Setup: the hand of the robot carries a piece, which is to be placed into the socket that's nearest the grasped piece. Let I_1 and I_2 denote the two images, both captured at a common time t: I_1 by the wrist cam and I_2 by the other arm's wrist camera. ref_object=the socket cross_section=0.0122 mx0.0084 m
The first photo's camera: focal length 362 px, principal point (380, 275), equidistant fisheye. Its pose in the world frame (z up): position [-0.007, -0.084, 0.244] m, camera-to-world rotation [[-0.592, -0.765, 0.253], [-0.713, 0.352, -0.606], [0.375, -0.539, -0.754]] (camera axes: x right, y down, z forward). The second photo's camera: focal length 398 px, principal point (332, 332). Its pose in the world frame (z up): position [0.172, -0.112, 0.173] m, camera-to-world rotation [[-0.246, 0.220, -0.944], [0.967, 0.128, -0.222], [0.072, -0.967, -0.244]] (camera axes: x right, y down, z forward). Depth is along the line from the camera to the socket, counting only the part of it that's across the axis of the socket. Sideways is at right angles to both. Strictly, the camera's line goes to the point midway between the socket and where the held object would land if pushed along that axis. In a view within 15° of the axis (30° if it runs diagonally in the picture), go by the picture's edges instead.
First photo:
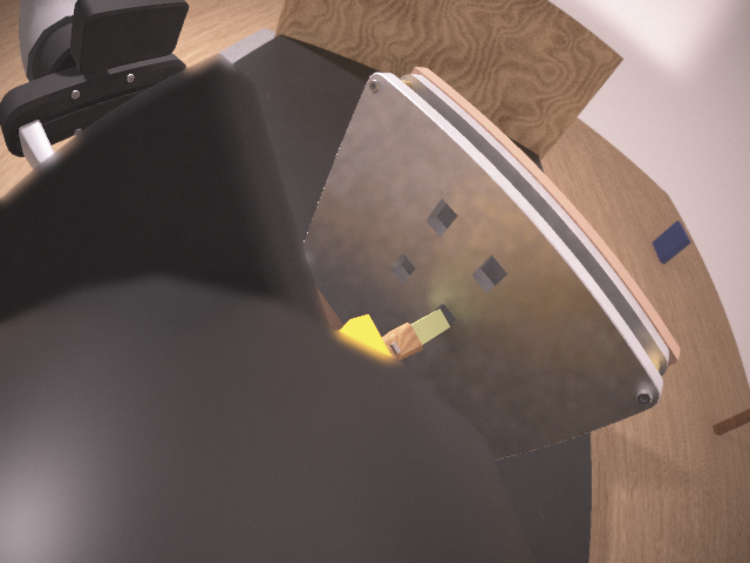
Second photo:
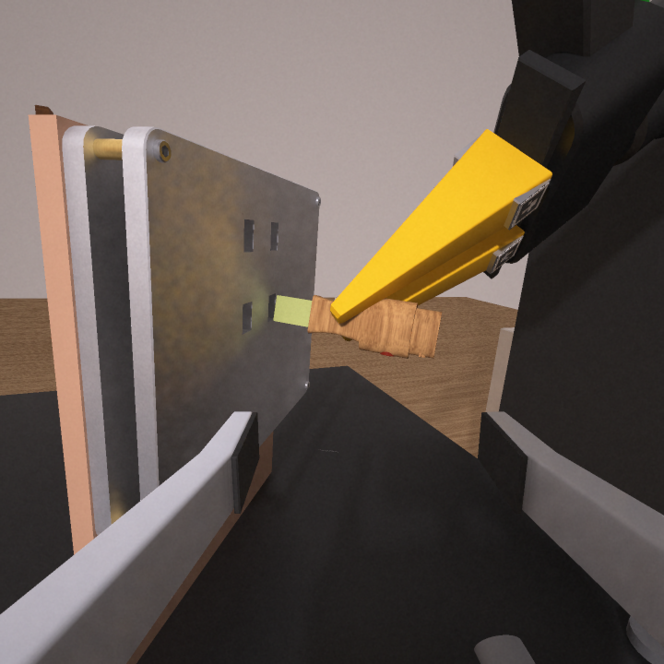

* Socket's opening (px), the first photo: (441, 318)
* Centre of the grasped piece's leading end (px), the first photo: (436, 321)
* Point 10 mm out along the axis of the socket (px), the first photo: (425, 329)
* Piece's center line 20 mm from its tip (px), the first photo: (399, 343)
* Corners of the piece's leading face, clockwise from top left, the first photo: (424, 317), (440, 309), (449, 326), (433, 333)
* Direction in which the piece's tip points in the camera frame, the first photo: [0.76, -0.33, 0.57]
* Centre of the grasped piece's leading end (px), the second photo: (278, 308)
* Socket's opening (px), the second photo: (271, 307)
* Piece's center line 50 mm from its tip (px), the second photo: (384, 326)
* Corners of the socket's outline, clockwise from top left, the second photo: (268, 295), (275, 293), (274, 318), (267, 321)
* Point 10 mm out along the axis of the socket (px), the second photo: (292, 309)
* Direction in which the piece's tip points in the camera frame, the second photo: [-0.95, -0.17, 0.27]
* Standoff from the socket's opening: 3.2 mm
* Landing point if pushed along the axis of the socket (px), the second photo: (271, 307)
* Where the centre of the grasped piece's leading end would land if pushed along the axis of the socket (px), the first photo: (441, 318)
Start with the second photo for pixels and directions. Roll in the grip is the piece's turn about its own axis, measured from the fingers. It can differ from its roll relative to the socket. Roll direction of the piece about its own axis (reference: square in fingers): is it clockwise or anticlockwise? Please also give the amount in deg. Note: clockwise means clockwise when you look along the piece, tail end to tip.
Anticlockwise, 24.1 deg
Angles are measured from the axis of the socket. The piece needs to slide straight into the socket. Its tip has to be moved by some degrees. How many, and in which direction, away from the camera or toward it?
2.7 degrees, toward the camera.
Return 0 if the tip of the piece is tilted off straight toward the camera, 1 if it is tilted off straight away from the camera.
1
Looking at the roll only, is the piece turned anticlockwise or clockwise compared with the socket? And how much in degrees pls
Clockwise, 10.6 deg
